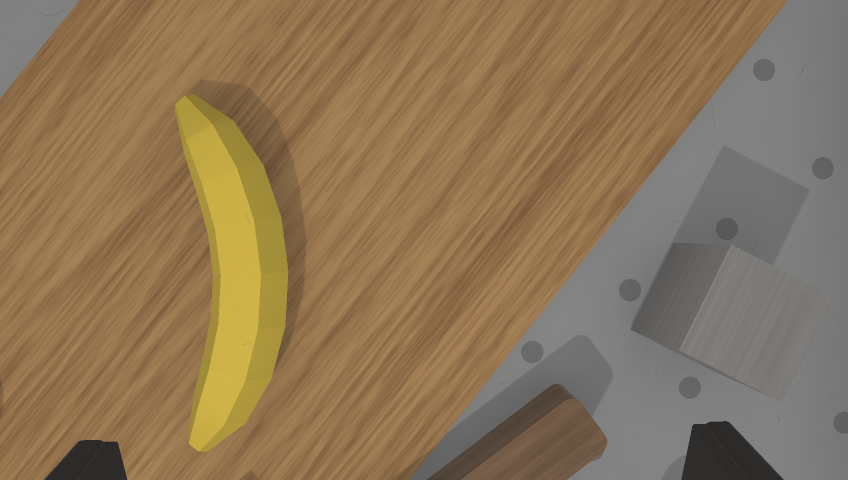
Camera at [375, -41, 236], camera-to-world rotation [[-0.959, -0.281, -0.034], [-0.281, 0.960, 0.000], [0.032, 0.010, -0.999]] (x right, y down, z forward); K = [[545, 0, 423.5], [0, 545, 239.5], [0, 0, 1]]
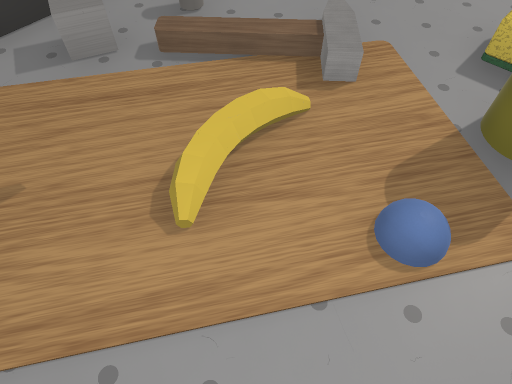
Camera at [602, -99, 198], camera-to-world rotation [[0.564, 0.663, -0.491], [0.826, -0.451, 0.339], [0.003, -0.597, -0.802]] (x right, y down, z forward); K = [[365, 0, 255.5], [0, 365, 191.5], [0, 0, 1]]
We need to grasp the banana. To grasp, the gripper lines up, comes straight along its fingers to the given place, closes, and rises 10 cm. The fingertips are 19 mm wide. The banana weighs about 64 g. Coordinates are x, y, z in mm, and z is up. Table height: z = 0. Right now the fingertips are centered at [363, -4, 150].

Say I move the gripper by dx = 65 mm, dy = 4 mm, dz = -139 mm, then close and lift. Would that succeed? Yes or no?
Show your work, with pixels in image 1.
Open fingertips: [144, 296] and [359, 291]
Their height above the table: 11 mm
Way in: clear.
The fingers overlap it by 19 mm from their tips.
Width at the pads: 30 mm
Once gripped, the pads press on it head-on.
Weight: about 64 g
Center of mass: [235, 273]
The pads can hold that.
Answer: Yes

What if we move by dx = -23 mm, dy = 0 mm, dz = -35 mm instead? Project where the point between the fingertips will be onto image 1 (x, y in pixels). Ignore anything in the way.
[507, 435]
